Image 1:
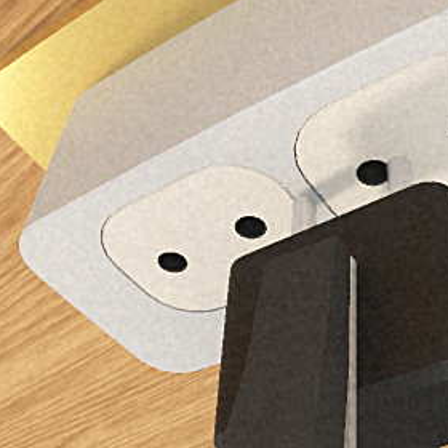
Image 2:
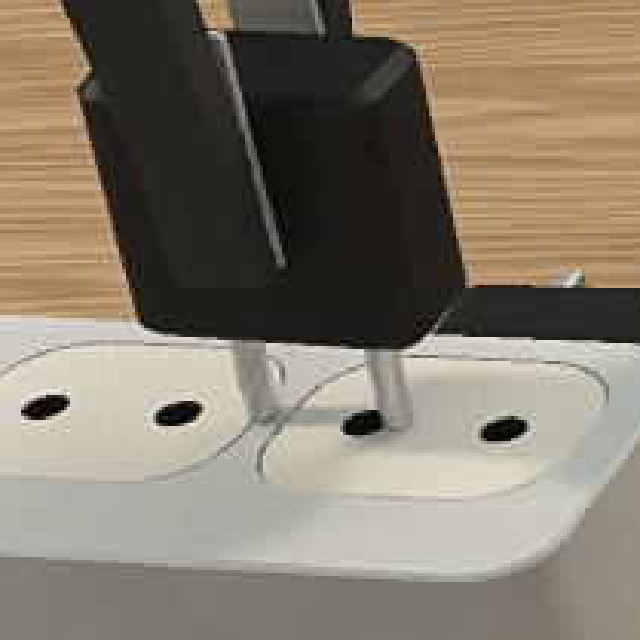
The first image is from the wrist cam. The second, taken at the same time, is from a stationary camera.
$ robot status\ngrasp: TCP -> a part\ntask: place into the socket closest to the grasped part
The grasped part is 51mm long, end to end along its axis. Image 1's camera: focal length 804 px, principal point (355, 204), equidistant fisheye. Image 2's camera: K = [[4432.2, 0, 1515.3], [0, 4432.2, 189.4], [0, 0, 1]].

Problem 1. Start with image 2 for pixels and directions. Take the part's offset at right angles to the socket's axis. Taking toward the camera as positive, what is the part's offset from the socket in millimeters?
-8 mm
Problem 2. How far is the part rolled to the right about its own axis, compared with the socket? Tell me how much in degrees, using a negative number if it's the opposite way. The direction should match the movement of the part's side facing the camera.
-1
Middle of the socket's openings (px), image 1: (422, 151)
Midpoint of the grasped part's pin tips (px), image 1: (350, 184)
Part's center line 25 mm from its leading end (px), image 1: (354, 292)
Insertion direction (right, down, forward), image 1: [-0.01, -0.68, 0.73]
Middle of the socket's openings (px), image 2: (434, 426)
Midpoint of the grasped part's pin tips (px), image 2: (331, 419)
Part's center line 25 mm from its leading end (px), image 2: (290, 248)
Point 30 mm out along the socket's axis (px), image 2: (384, 218)
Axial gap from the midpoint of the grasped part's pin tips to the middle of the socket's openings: 0 mm
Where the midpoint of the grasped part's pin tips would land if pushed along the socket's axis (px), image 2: (332, 421)
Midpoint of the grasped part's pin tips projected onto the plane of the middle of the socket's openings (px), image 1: (350, 183)
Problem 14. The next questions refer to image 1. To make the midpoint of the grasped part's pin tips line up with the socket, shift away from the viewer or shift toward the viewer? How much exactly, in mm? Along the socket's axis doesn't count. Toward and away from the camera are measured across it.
6 mm toward
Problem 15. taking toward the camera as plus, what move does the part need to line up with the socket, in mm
+6 mm
